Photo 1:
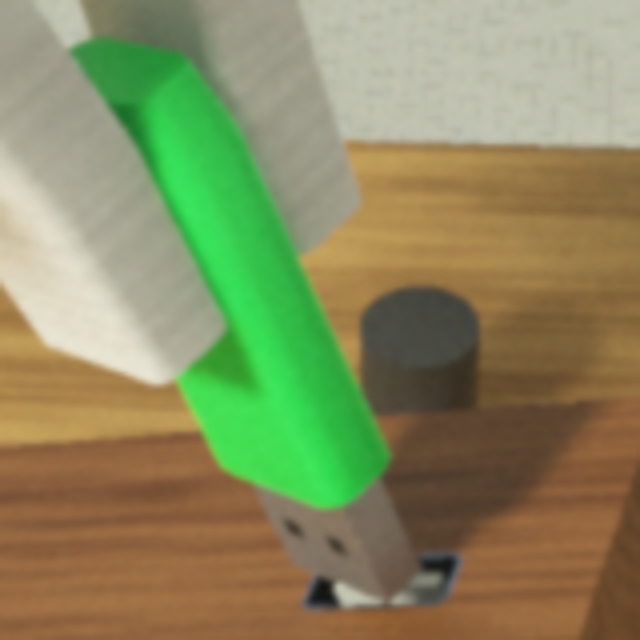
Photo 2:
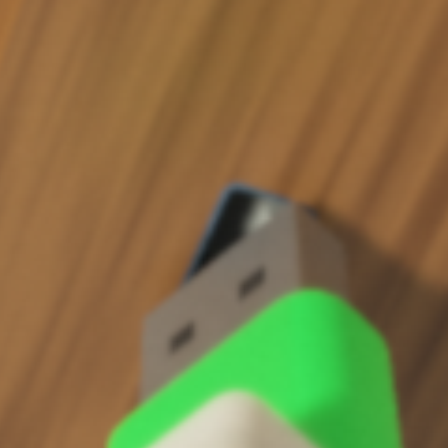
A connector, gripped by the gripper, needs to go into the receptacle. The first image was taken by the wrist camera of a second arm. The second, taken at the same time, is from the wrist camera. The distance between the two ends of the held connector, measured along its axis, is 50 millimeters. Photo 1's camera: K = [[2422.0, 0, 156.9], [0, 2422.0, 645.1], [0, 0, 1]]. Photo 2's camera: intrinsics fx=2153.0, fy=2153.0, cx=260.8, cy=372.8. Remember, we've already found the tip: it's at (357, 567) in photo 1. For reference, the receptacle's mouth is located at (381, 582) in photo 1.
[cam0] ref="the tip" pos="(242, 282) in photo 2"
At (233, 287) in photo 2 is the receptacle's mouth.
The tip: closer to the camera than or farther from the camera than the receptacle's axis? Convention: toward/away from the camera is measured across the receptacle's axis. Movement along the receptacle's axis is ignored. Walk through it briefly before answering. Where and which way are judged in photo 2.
Photo 2: tip at (242, 282), receptacle at (233, 287)
Photo 1: tip at (357, 567), receptacle at (381, 582)
Let g be the gap along the axis, d the offset away from photo 2's camera, and s the offset to the right in photo 2
s ≈ 0.6 mm
In photo 2 it looks -0.3 mm out along the axis: 0.52 g + 0.85 d = -0.3
In photo 1 it looks 1.9 mm out along the axis: 0.78 g - 0.13 d + 0.62 s = 1.9
Solving: g = 1.7 mm, d = -1.4 mm
So: closer
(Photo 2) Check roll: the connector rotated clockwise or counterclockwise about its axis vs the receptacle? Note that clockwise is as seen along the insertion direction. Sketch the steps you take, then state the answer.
Across its tip, its midline runs from (167, 341) to (320, 221)
Matched to the receptacle, that would run from (205, 362) to (281, 198)
So it's rolled about 26° clockwise
So: clockwise
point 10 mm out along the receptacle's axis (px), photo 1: (339, 495)
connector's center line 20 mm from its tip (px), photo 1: (268, 387)
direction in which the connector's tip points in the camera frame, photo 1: [0.40, 0.68, 0.61]
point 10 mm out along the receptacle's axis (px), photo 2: (235, 382)
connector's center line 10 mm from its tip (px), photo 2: (245, 379)
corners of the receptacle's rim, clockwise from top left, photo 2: (231, 185), (315, 213), (234, 383), (154, 357)
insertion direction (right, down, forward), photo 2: [-0.02, -0.56, 0.83]
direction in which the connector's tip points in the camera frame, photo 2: [-0.02, -0.56, 0.83]
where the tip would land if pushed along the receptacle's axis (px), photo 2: (241, 266)
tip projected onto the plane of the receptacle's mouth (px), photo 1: (365, 583)
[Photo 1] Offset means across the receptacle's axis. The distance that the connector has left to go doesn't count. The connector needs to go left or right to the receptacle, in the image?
Right
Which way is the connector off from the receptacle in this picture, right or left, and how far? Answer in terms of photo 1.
Left, 1.3 mm
